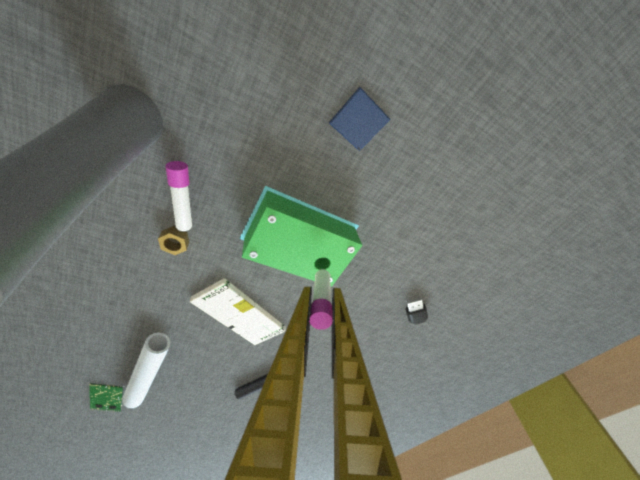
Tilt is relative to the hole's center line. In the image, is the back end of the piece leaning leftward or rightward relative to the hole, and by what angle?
Leftward, 8°
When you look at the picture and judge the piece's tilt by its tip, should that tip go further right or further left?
The tip should go further left.
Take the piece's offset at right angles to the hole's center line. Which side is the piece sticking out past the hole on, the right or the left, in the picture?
left
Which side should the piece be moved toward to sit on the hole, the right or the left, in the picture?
right
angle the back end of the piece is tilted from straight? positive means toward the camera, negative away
+11°
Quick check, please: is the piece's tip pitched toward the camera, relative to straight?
No
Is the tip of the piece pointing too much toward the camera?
No
